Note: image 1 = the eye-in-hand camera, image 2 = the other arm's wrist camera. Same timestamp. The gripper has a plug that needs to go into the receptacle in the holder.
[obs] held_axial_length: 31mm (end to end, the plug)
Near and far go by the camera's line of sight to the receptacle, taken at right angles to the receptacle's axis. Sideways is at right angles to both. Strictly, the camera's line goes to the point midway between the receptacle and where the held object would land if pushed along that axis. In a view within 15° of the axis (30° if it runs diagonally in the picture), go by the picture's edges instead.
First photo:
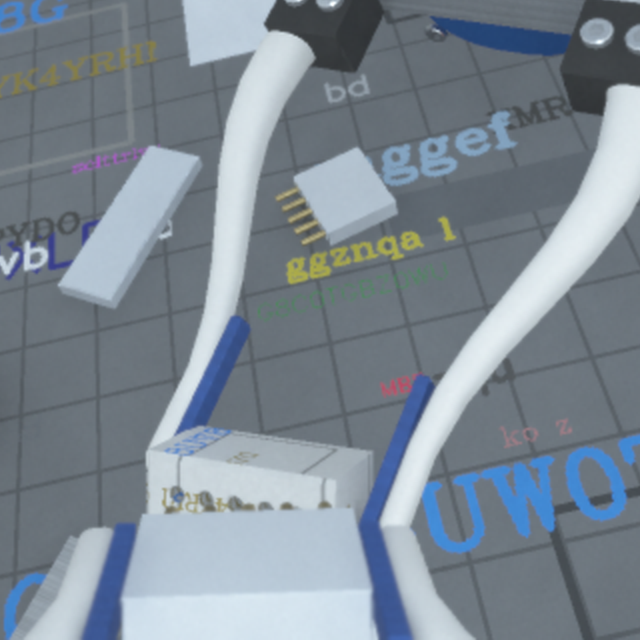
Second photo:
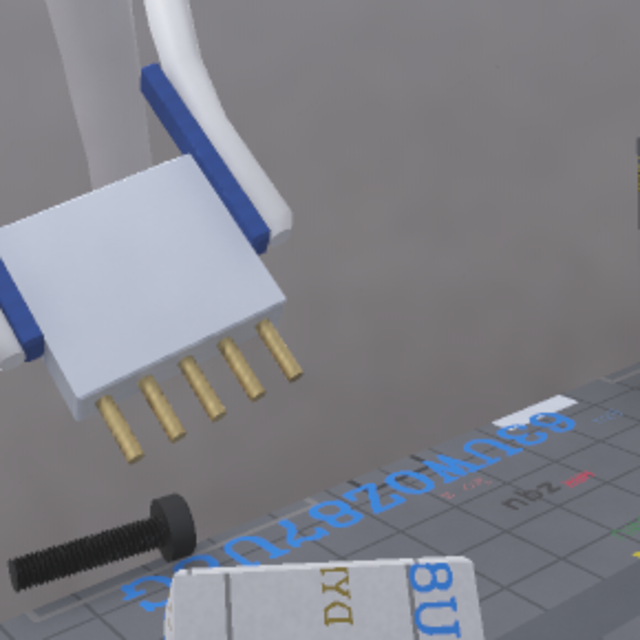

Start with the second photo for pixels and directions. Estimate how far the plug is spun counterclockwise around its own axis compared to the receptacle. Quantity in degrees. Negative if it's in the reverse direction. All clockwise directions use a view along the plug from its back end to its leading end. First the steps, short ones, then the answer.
Across its leading end, its midline runs from (128, 463) to (303, 374)
Matched to the receptacle, that would run from (128, 464) to (303, 373)
So it's rolled about 1° counterclockwise
So: 1
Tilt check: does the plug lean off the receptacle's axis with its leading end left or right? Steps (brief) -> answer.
Leading end at (219, 417)
30 mm back along its center line: (95, 212)
If it were straight, that would be at (209, 187)
The difference has a component of 113.5 px left
At about 8.27 px/mm, that's 113.5 / 8.27 = 13.7 mm
Its back end leans asin(13.7 / 30) = 27° that way, so its leading end points right
So: right
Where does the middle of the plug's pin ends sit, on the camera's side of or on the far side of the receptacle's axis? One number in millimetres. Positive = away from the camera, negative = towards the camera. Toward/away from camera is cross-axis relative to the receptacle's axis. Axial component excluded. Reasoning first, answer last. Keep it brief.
The second photo: leading end at (219, 417), receptacle at (317, 575)
The first photo: leading end at (248, 510), receptacle at (234, 505)
Let g be the gap along the axis, d the offset away from the second photo's camera, and s the offset to the right in the second photo
s ≈ -9.7 mm
In the second photo it looks 17.6 mm out along the axis: 0.97 g - 0.25 d - 0.01 s = 17.6
In the first photo it looks -1.3 mm out along the axis: 0.55 g + 0.59 d + 0.59 s = -1.3
Solving: g = 16.1 mm, d = -7.5 mm
So: -7.5
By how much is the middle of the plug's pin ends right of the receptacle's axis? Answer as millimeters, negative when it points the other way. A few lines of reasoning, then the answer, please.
Leading end at (219, 417), receptacle at (317, 575)
Gap along the axis ≈ 16.1 mm
Pushed straight in, it lands at (225, 564)
Its miss has a component of 91.3 px left
Scale that way ≈ 9.44 px/mm
Offset = 91.3 / 9.44 = 9.7 mm
So: -9.7
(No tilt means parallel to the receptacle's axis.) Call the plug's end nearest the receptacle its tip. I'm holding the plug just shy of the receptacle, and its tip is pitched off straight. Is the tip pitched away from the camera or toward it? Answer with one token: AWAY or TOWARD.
AWAY
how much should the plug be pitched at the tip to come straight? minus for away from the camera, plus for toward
+3°
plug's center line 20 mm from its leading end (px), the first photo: (248, 577)
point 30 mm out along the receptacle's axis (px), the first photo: (121, 581)
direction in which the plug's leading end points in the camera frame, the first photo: [-0.04, 0.01, 1.00]
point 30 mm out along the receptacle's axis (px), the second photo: (297, 326)
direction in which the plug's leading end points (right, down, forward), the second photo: [0.54, 0.74, -0.41]
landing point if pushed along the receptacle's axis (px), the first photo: (299, 475)
